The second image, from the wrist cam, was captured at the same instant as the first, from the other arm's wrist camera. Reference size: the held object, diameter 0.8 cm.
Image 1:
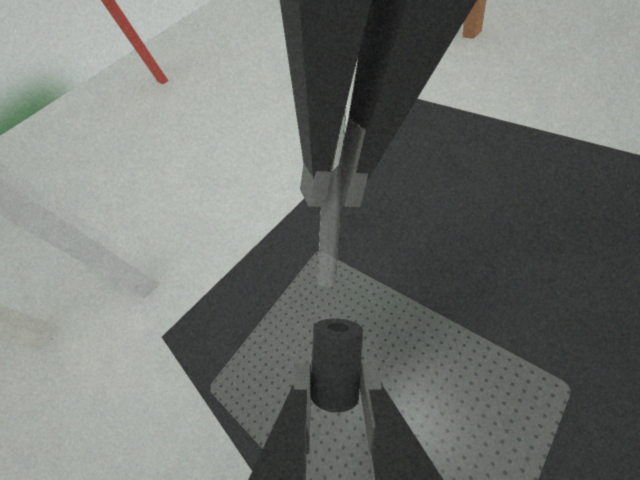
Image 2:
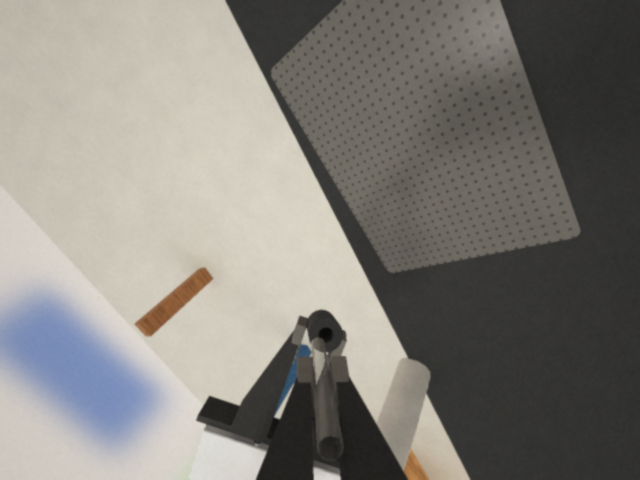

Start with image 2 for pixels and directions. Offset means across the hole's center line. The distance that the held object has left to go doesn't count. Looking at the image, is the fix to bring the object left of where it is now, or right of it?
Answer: The fix is to bring it right.
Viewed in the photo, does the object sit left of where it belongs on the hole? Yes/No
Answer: Yes
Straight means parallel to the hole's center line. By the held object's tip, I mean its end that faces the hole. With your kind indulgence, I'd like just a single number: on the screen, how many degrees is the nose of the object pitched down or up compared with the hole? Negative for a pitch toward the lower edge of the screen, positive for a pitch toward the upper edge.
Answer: +6°
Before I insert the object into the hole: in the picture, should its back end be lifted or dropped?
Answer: Lifted
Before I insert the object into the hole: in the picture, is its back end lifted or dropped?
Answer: Dropped
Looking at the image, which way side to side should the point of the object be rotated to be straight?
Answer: Left
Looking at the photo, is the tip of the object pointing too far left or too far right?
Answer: It's pointing too far right.
